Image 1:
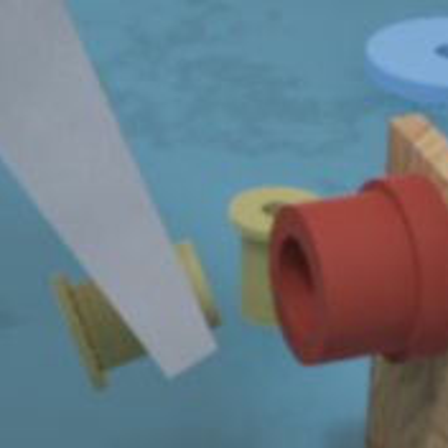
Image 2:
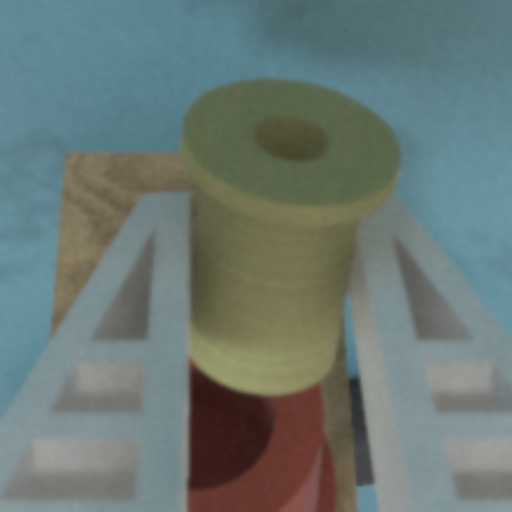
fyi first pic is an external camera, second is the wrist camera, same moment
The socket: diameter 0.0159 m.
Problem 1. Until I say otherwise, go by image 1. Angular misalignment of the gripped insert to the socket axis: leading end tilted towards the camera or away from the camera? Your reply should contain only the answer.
towards
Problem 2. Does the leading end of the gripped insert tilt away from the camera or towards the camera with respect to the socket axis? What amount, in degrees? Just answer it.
towards, 16°
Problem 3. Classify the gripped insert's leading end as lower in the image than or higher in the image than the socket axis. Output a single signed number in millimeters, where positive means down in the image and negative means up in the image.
-2.9
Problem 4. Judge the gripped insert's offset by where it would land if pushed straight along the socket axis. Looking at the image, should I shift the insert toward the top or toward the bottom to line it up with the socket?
Shift it toward the bottom of the image.
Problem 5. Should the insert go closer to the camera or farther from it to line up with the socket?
Closer
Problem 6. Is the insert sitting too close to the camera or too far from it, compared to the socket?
Too far
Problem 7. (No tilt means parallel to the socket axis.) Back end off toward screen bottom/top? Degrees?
Toward screen bottom, 13°
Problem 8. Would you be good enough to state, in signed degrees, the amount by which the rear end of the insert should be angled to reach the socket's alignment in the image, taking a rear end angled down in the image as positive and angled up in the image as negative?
-13°
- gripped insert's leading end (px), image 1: (204, 282)
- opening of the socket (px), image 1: (296, 286)
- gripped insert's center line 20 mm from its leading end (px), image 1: (87, 329)
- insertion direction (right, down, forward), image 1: [0.95, -0.19, 0.24]
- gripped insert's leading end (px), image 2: (259, 338)
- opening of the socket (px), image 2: (195, 411)
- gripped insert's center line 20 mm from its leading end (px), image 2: (288, 160)
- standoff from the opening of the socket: 13.1 mm
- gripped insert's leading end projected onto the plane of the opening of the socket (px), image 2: (256, 408)
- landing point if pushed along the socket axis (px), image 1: (282, 270)
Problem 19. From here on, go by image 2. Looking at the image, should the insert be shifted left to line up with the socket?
Yes
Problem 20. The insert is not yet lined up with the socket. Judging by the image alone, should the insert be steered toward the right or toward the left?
Toward the left
